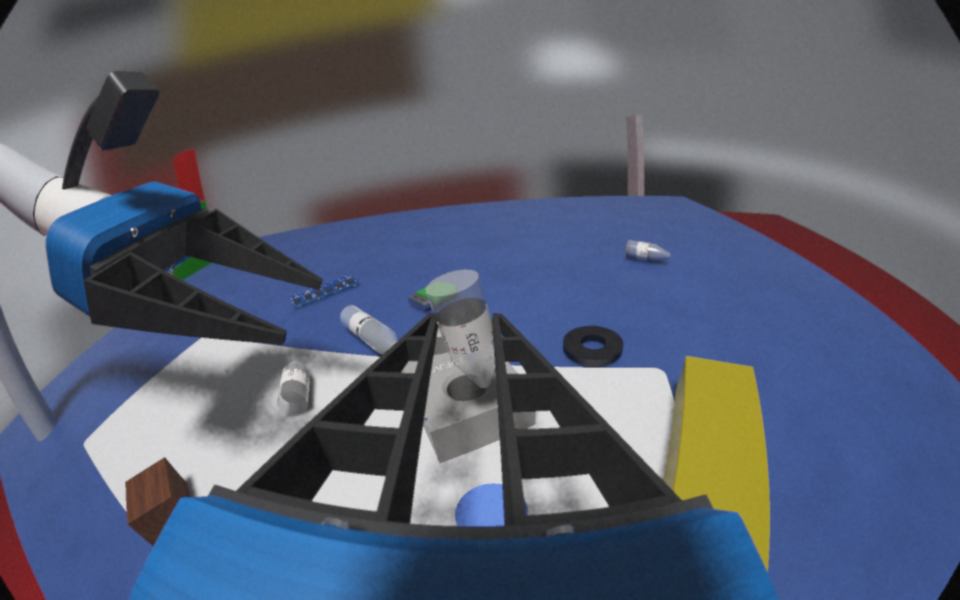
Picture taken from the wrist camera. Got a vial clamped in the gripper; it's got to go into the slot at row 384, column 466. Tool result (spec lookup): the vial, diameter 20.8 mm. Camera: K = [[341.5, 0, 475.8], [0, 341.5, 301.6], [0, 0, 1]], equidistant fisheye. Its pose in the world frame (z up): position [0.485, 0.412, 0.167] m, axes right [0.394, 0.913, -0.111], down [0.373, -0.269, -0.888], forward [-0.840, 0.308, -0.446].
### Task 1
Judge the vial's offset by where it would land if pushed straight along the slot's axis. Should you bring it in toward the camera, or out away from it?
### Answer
Out away from it
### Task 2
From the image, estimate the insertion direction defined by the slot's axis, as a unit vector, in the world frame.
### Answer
[0.00, 0.00, -1.00]
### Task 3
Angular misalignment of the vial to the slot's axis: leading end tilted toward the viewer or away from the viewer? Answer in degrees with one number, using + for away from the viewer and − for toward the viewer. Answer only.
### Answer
+1
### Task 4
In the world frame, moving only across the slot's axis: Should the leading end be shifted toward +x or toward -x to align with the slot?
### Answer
-x
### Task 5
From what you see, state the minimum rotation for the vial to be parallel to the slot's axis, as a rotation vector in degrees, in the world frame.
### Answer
[-8, 2, 0]
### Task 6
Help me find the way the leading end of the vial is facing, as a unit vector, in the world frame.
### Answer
[0.03, 0.14, -0.99]
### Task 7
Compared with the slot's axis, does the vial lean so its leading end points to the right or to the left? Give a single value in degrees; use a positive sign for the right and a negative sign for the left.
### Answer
+8
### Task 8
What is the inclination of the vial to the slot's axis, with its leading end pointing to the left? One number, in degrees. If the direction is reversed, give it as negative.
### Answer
-8
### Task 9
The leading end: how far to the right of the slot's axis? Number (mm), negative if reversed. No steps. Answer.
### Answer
+9.0
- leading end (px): (484, 384)
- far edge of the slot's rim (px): (464, 372)
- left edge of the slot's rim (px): (445, 387)
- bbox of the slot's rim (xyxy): [445, 371, 486, 398]
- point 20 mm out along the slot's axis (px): (461, 353)
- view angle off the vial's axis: 49°
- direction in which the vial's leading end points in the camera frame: [0.25, 0.85, 0.46]
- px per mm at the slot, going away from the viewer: 1.2
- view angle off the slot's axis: 50°
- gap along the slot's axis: 15.1 mm
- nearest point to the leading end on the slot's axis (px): (462, 361)
